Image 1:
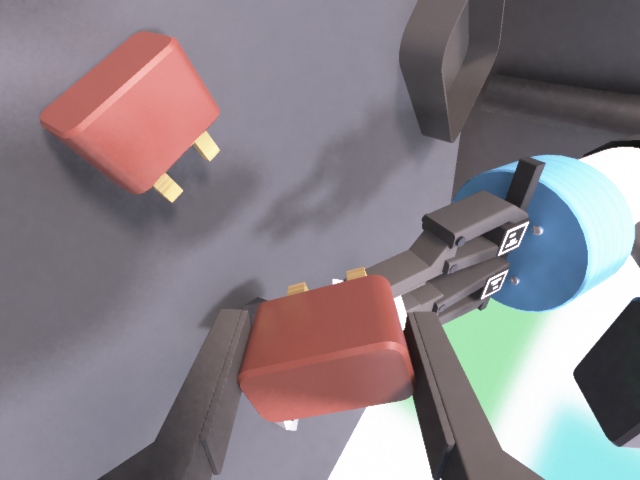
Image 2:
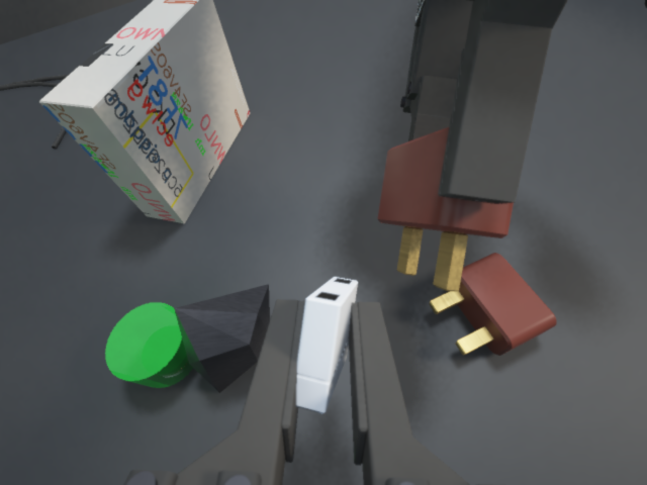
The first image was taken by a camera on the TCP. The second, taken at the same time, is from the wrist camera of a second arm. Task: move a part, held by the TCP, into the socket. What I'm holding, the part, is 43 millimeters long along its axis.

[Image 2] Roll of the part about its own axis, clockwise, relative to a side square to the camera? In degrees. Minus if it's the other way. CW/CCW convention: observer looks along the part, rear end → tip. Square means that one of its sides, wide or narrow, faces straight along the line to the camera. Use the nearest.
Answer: -34.4

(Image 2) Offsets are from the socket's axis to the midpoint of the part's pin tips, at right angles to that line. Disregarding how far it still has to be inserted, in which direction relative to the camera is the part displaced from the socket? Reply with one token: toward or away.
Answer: away

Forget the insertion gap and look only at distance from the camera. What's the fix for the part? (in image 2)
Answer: Move it toward the camera.

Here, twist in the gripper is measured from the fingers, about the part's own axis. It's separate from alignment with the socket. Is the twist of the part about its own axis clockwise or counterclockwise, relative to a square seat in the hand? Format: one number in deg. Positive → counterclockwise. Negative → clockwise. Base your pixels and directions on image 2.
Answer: +18.6

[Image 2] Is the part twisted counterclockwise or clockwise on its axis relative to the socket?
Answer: Counterclockwise

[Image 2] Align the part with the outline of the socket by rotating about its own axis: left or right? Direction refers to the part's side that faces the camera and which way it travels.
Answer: Left

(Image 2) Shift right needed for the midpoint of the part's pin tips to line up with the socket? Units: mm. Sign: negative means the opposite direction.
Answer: -24

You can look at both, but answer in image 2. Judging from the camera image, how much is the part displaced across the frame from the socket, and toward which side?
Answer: 24 mm toward the right
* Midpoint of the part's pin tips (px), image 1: (327, 280)
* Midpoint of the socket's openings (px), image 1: (369, 329)
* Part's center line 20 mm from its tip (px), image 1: (326, 320)
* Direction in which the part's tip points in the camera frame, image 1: [0.02, -0.51, 0.86]
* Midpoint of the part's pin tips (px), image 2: (423, 280)
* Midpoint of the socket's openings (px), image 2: (336, 287)
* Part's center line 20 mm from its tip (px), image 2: (433, 218)
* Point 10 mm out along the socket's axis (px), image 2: (341, 251)
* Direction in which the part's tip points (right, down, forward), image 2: [-0.14, 0.99, 0.08]
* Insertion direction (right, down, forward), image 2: [-0.14, 0.99, 0.07]
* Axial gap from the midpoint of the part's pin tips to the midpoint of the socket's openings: 3 mm
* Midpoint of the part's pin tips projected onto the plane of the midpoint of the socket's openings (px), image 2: (422, 288)
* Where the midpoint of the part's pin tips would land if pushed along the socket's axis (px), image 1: (327, 275)

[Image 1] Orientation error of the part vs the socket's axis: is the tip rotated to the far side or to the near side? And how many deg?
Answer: 0.2° to the near side

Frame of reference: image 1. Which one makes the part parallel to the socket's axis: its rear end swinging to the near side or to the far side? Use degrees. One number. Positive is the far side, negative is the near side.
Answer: -0.2
